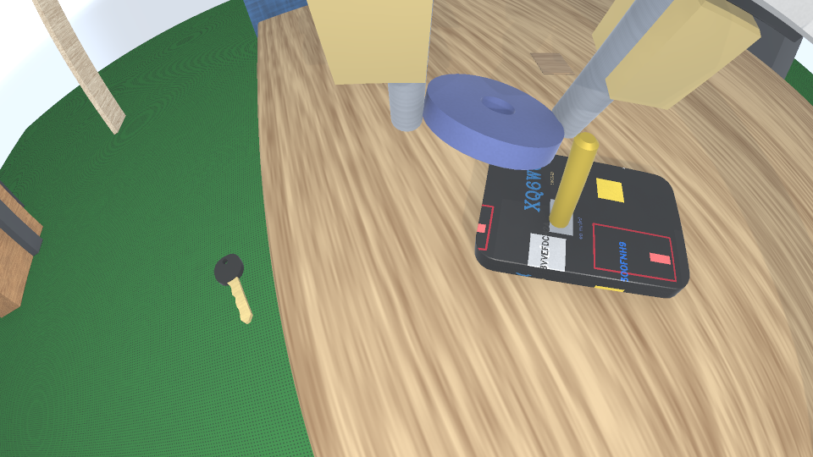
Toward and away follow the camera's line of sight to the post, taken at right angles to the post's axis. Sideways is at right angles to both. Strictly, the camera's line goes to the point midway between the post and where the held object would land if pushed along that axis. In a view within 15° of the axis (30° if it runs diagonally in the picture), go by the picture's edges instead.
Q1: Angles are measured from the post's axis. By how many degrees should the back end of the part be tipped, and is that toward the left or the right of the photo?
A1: 12.2°, toward the left.

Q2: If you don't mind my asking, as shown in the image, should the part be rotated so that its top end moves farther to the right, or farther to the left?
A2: Its top end should move 12.2° farther to the left.

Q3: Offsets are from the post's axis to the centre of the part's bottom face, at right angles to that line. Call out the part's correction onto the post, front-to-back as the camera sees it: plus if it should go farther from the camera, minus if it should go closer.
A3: +28 mm

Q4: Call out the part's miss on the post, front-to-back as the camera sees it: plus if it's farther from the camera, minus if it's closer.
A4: -28 mm

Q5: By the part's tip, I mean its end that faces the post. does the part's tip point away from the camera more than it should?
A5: no

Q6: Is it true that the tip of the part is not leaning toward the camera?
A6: No

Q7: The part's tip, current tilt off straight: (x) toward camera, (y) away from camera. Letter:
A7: x

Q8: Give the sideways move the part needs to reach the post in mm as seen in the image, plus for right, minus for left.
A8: +35 mm
